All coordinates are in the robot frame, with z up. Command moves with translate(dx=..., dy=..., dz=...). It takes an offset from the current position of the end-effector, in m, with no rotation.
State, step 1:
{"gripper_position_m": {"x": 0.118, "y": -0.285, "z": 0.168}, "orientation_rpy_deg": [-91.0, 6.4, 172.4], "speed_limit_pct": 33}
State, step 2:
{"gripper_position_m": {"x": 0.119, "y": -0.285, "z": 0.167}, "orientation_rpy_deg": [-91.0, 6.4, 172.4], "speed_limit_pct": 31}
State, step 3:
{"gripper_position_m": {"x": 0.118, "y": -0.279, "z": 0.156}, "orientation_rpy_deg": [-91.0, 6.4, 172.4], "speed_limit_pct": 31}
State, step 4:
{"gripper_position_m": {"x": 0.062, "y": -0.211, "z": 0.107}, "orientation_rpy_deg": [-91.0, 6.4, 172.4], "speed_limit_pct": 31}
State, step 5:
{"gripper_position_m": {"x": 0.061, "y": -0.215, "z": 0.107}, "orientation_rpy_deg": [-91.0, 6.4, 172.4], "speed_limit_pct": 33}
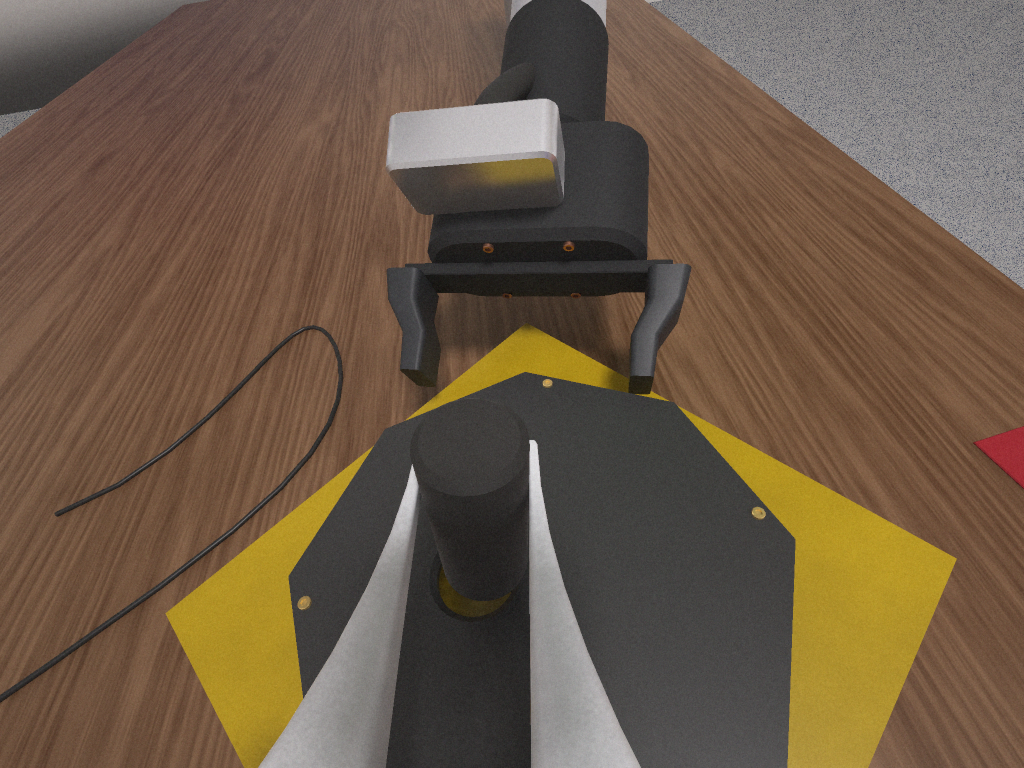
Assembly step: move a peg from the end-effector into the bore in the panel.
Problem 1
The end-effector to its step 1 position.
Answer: translate(dx=0.057, dy=-0.070, dz=0.061)
